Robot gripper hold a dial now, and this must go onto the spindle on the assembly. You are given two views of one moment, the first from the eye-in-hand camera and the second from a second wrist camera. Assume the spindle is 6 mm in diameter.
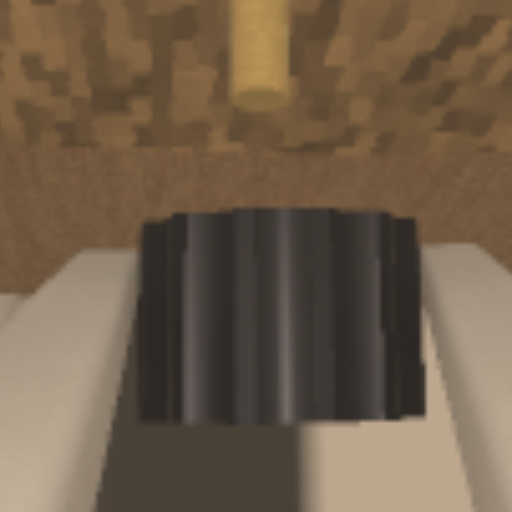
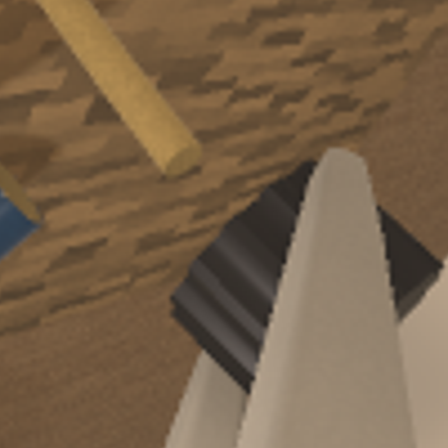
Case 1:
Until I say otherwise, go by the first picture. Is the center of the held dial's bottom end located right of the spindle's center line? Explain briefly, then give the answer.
Leading end at [279, 230], spindle at [260, 100]
Gap along the axis ≈ 14.3 mm
Pushed straight on, it lands at [276, 97]
Its miss has a component of 16.4 px right
Scale that way ≈ 9.8 px/mm
Offset = 16.4 / 9.8 = 1.7 mm
Answer: yes
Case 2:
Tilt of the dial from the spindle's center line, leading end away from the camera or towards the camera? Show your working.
If it were straight, the dial would be seen about 73° from end-on
It's seen about 81° from end-on
Its rear end leans 81 - 73 = 8° away from the camera, so its leading end points towards the camera
Answer: towards
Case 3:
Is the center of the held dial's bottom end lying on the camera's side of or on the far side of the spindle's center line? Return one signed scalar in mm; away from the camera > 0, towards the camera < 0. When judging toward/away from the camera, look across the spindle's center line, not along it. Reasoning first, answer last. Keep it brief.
The first picture: leading end at [279, 230], spindle at [260, 100]
The second picture: leading end at [251, 238], spindle at [183, 160]
Let g be the gap along the axis, d the offset away from the first picture's camera, and s the offset to the right in the first picture
s ≈ 1.7 mm
In the first picture it looks 12.9 mm out along the axis: 0.92 g + 0.39 d = 12.9
In the second picture it looks 0.5 mm across the axis (right is positive): 0.72 d + 0.69 s = 0.5
Solving: g = 14.4 mm, d = -0.9 mm
Answer: -0.9
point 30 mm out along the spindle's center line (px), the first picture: [263, 388]
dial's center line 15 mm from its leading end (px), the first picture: [281, 382]
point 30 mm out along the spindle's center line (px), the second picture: [333, 341]
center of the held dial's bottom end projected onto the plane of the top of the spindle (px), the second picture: [183, 153]
